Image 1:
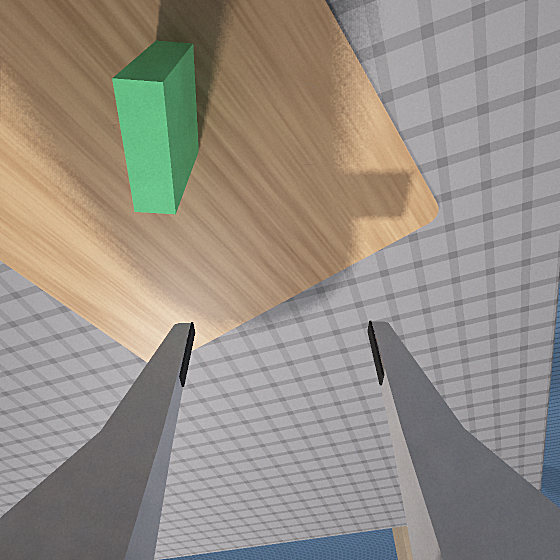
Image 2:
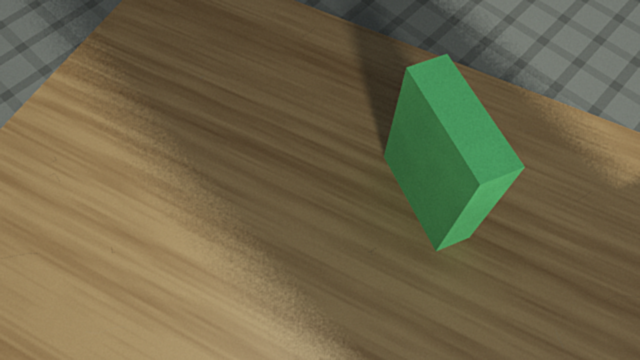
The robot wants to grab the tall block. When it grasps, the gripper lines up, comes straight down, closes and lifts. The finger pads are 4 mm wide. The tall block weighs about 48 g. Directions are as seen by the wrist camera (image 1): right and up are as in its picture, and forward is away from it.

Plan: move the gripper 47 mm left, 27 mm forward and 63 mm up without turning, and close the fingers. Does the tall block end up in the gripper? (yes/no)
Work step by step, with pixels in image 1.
Open fingertips: (71, 134) and (212, 133)
Their height above the table: 71 mm
Way in: clear.
Between the pads: nothing. They close 7 mm short of it.
Answer: no

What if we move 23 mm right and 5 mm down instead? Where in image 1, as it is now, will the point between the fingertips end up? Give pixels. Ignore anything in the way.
(363, 344)

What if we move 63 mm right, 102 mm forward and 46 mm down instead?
(402, 393)

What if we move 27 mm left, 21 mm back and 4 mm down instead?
(162, 353)

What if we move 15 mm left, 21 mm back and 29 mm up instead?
(215, 207)

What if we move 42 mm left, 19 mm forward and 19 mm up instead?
(148, 260)

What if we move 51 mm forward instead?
(280, 312)

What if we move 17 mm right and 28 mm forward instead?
(330, 317)

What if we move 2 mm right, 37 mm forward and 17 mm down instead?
(287, 362)
